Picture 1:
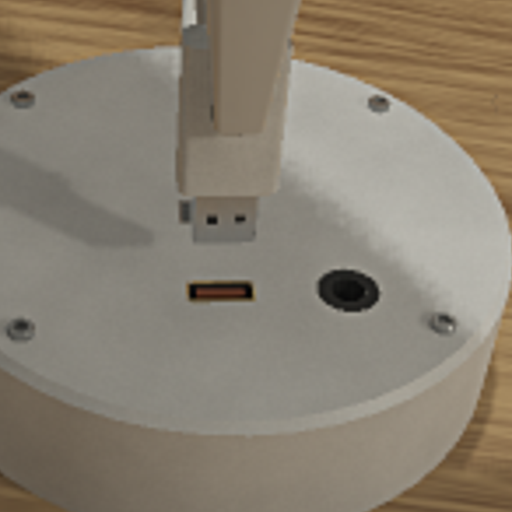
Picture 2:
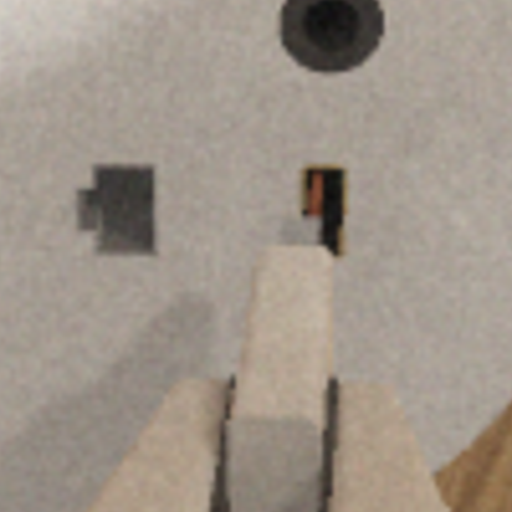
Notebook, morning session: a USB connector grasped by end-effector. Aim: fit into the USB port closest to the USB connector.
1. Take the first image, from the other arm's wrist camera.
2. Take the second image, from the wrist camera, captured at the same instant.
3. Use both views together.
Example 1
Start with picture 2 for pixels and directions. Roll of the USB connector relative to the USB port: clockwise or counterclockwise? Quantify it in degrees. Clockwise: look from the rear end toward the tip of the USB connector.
2.2 degrees counterclockwise
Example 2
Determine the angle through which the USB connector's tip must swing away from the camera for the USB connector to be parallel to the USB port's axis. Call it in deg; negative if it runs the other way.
-0.5
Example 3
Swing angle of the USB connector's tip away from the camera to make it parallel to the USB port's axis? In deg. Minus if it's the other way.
-0.5
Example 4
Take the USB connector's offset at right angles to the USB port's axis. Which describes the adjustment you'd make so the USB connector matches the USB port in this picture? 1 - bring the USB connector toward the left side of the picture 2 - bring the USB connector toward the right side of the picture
2
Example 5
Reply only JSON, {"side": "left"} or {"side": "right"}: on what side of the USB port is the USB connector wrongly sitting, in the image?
{"side": "left"}
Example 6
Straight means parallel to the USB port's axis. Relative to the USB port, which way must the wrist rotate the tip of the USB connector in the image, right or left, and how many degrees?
Left, 4.6 degrees
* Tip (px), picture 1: (222, 237)
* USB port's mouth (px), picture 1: (220, 291)
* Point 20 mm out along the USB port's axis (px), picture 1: (228, 212)
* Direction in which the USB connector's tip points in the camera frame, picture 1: [-0.10, 0.77, 0.63]
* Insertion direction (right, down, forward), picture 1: [-0.11, 0.71, 0.69]
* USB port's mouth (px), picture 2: (322, 212)
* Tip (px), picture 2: (300, 260)
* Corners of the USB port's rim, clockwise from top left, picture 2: (304, 168), (344, 169), (340, 255), (301, 255)
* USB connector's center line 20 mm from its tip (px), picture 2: (290, 358)
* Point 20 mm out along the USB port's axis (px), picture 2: (329, 298)
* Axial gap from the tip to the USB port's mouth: 11.4 mm
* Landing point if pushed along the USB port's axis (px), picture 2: (298, 214)
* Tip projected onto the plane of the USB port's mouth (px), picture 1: (218, 281)
